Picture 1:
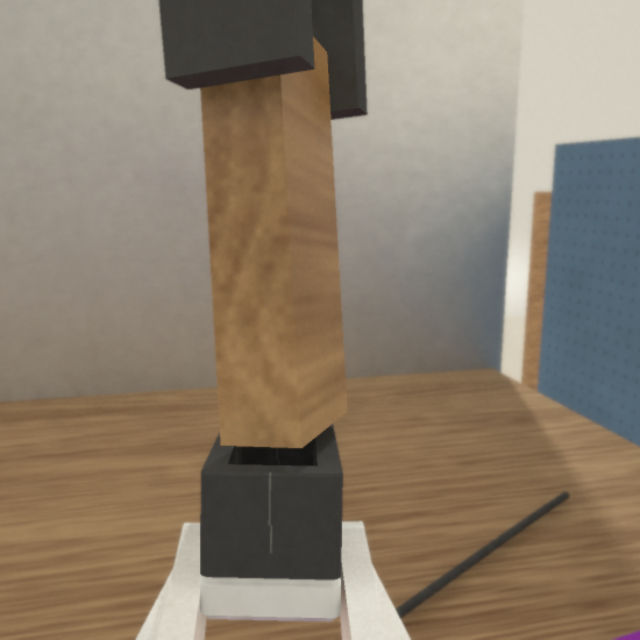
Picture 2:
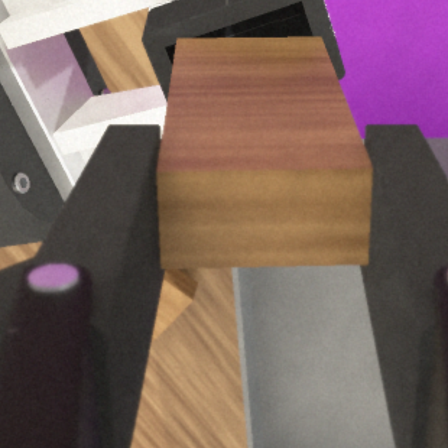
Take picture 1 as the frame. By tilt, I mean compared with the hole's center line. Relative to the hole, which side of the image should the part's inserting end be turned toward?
Left

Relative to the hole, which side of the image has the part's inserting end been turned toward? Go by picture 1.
Right

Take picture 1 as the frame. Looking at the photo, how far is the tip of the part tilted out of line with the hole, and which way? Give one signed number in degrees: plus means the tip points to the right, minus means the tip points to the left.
4°

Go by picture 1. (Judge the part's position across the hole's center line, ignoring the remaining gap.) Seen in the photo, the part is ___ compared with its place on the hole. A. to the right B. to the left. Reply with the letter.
A

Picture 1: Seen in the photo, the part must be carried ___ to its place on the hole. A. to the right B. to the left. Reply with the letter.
B

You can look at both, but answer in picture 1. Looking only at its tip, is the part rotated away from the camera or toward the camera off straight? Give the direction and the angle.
Toward the camera, 2°

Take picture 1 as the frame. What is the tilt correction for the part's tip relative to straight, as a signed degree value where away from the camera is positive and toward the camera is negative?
+2°
